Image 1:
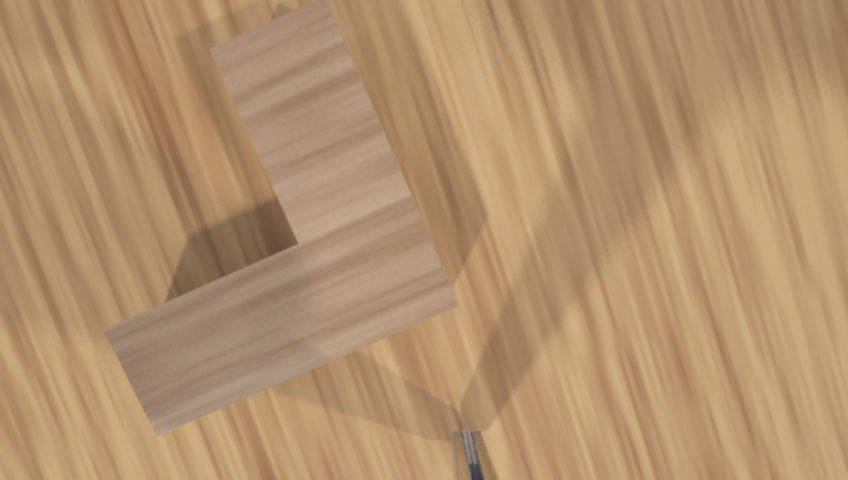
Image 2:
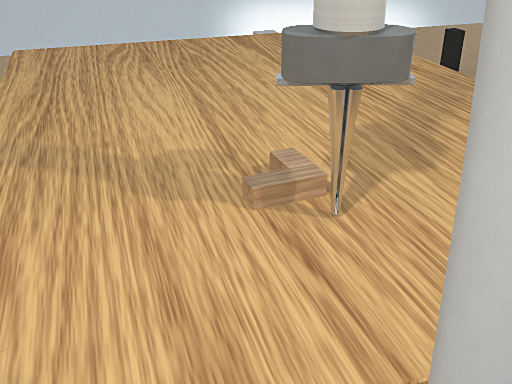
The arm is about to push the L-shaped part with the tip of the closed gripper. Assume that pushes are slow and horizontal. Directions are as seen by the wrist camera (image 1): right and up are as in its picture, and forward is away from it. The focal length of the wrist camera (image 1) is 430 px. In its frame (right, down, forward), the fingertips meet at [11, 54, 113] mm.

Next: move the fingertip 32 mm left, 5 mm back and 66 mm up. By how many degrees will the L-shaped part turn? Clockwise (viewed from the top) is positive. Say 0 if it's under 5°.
-37

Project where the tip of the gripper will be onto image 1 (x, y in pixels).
[340, 192]
